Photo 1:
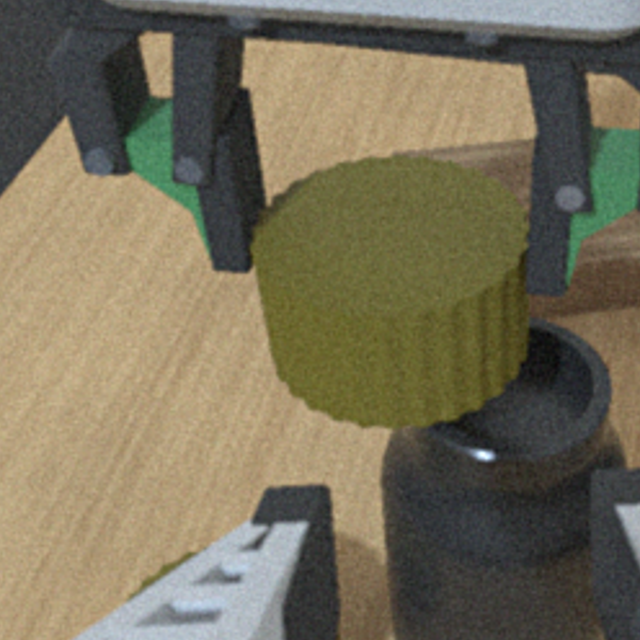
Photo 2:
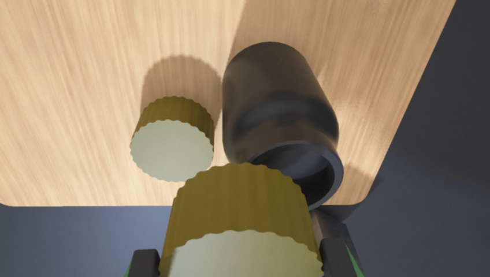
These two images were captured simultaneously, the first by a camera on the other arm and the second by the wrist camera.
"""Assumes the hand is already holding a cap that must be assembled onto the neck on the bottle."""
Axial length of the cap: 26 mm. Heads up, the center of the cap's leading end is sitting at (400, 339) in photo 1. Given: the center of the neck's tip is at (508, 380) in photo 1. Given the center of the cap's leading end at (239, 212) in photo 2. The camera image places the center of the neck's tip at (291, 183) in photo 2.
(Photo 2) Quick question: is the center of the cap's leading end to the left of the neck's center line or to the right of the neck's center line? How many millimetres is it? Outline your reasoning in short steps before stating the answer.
Leading end at (239, 212), neck at (291, 183)
Gap along the axis ≈ 11.1 mm
Pushed straight on, it lands at (238, 190)
Its miss has a component of 53.4 px to the left
Scale that way ≈ 2.51 px/mm
Offset = 53.4 / 2.51 = 21.3 mm
=> 21.3 mm left
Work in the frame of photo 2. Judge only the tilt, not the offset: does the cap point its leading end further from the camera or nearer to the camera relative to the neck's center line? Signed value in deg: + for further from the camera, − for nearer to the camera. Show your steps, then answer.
If it were straight, the cap would be seen about 52° from end-on
It's seen about 50° from end-on
Its back end leans 52 - 50 = 2° nearer to the camera, so its leading end points further from the camera
=> 2
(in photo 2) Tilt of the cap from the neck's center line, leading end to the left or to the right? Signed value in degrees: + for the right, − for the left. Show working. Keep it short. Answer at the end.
Leading end at (239, 212)
20 mm back along its center line: (240, 262)
If it were straight, that would be at (242, 263)
The difference has a component of 1.5 px to the left
At about 3.13 px/mm, that's 1.5 / 3.13 = 0.5 mm
Its back end leans asin(0.5 / 20) = 1° that way, so its leading end points to the right
=> 1
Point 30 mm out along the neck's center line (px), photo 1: (513, 263)
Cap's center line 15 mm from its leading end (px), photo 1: (395, 277)
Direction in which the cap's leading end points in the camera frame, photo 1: [-0.01, 0.72, 0.69]
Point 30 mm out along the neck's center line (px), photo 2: (308, 252)
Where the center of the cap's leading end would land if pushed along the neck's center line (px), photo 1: (402, 380)
